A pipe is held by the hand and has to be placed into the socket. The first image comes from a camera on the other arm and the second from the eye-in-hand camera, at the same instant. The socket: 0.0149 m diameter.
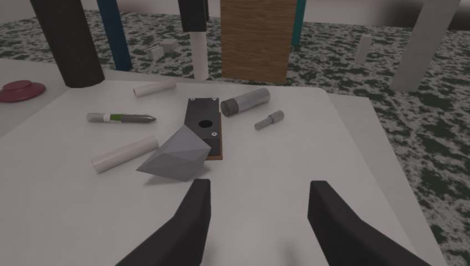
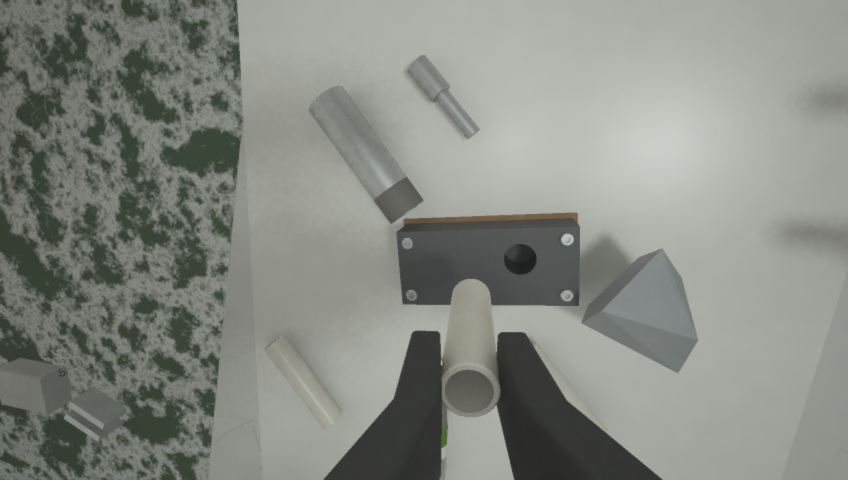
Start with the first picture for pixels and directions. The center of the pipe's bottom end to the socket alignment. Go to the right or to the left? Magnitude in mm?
right, 0.6 mm

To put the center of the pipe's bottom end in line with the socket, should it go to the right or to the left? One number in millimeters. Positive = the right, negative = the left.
0.6

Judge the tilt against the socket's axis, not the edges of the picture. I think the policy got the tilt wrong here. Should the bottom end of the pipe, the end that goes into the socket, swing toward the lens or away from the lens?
toward

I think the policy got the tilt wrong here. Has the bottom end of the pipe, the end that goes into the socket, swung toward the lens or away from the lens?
away

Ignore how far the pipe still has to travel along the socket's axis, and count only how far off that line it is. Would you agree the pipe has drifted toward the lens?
No

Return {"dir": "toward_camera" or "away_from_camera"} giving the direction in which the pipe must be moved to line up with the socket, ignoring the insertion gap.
{"dir": "toward_camera"}
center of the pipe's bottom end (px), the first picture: x=201, y=76
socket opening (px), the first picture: x=205, y=123
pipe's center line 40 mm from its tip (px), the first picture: x=198, y=36
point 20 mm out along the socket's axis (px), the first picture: x=204, y=107
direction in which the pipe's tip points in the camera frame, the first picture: [-0.01, 0.76, 0.65]
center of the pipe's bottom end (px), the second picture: x=471, y=296
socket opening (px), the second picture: x=520, y=259
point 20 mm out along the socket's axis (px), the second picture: x=520, y=272
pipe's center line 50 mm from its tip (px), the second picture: x=469, y=365
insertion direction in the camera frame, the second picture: [0.20, -0.23, 0.95]
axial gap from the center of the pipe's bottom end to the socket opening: 44.6 mm
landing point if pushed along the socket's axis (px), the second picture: x=480, y=264
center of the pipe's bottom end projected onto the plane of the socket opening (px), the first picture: x=204, y=114
